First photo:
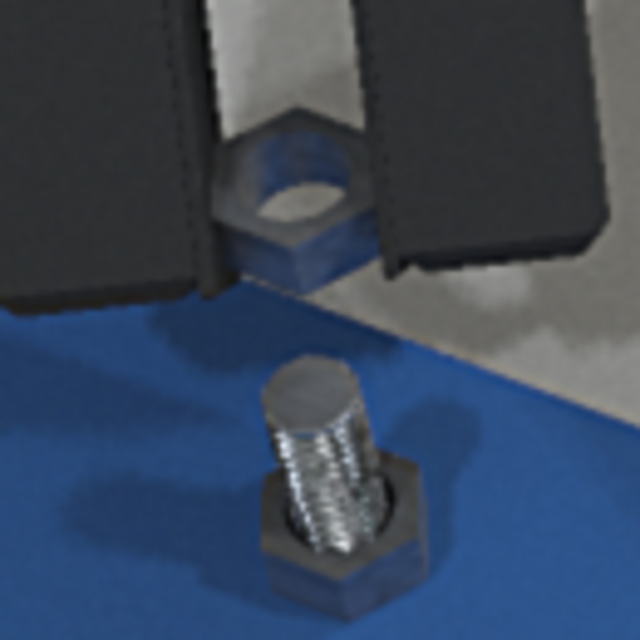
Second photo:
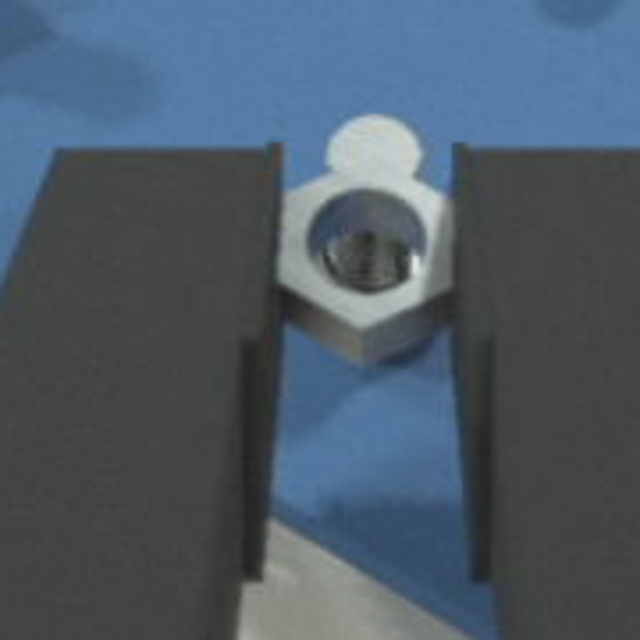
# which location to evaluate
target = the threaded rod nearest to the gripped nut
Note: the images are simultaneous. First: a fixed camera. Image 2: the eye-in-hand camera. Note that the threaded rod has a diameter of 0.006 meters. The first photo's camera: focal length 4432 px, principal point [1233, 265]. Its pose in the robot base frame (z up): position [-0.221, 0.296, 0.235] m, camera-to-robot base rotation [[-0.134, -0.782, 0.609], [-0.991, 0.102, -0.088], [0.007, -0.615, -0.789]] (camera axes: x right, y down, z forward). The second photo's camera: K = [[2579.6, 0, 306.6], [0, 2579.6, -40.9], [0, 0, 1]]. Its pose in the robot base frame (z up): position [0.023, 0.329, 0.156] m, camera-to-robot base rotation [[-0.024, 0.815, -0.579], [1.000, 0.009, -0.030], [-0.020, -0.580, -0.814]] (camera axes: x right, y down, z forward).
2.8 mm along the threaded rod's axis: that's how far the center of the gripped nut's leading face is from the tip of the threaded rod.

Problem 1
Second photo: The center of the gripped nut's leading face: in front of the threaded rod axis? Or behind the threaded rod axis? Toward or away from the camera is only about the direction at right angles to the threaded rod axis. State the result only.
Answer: In front
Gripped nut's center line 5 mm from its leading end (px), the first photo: [294, 176]
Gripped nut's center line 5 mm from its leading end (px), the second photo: [366, 241]
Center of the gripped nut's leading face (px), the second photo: [366, 283]
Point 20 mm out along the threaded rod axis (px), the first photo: [254, 183]
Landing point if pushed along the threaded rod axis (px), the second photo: [366, 306]
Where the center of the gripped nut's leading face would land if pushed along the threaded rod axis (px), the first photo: [314, 256]
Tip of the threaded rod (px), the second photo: [374, 153]
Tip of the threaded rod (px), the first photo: [310, 393]
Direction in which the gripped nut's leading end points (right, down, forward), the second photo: [0.02, 0.58, 0.81]
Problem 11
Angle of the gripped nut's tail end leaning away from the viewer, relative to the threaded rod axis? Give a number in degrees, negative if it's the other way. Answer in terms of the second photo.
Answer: 0.0
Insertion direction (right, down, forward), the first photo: [-0.01, 0.61, 0.79]
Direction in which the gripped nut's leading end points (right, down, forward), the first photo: [-0.01, 0.61, 0.79]
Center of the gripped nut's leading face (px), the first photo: [307, 228]
